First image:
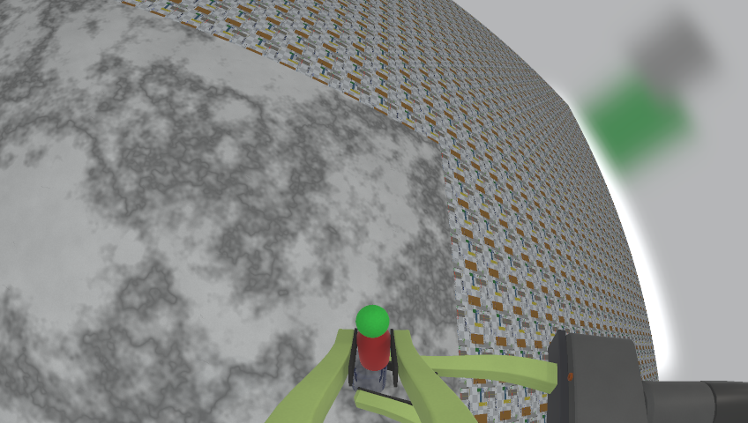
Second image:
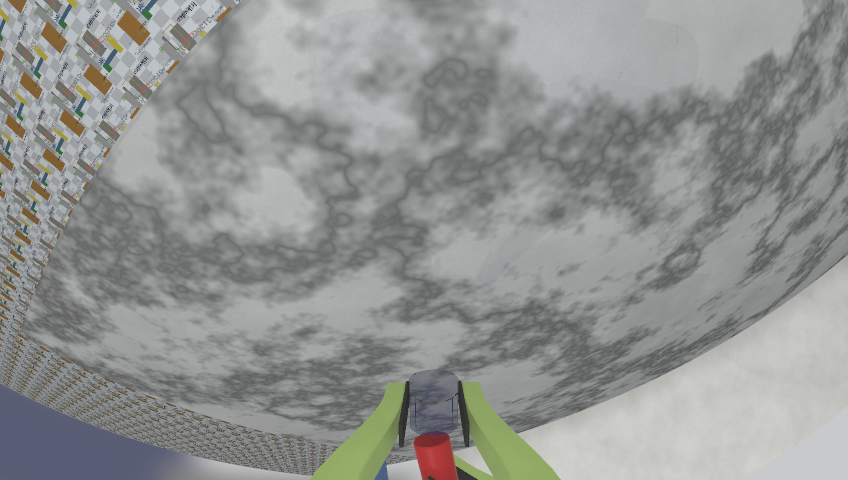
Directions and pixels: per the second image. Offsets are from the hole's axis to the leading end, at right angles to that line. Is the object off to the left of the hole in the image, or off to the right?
It's off to the left.
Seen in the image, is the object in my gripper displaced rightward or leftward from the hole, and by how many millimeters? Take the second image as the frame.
Leftward, 1.3 mm
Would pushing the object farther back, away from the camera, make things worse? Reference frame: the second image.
No
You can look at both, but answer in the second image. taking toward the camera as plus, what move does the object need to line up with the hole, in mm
-3.1 mm
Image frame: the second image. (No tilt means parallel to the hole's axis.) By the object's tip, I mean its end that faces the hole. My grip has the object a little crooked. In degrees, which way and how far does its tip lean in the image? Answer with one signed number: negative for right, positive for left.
10.2°
